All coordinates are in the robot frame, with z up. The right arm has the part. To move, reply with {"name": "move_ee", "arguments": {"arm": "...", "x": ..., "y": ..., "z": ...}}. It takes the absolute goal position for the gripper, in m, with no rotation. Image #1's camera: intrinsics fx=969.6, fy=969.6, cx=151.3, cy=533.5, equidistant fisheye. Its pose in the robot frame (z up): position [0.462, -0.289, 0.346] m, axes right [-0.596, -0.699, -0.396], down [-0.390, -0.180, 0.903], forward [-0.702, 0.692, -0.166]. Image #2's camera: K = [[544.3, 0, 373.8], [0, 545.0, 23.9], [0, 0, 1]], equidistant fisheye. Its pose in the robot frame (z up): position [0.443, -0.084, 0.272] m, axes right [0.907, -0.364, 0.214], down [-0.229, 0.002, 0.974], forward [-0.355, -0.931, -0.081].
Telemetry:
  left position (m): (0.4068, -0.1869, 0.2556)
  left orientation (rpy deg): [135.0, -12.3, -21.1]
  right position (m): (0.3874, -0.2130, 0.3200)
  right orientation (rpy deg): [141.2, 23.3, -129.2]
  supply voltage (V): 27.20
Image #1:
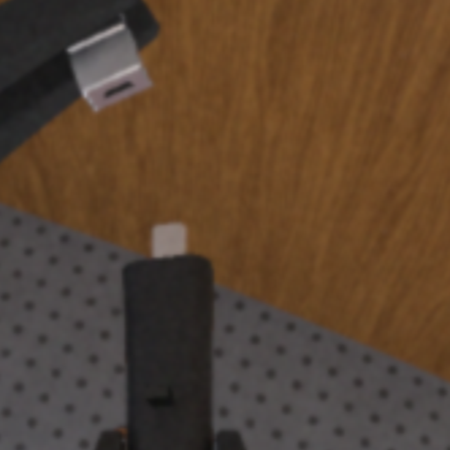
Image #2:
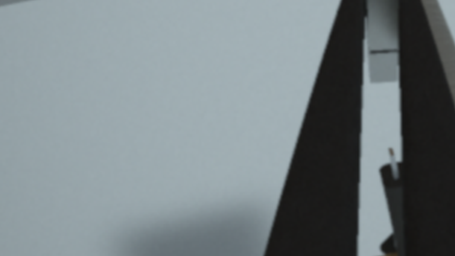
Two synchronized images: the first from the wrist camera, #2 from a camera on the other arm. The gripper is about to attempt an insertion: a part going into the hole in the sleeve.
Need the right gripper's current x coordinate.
0.3874
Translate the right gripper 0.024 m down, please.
{"name": "move_ee", "arguments": {"arm": "right", "x": 0.3874, "y": -0.2130, "z": 0.2960}}
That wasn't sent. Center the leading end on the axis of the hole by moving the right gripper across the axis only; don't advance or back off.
{"name": "move_ee", "arguments": {"arm": "right", "x": 0.3856, "y": -0.2121, "z": 0.3197}}
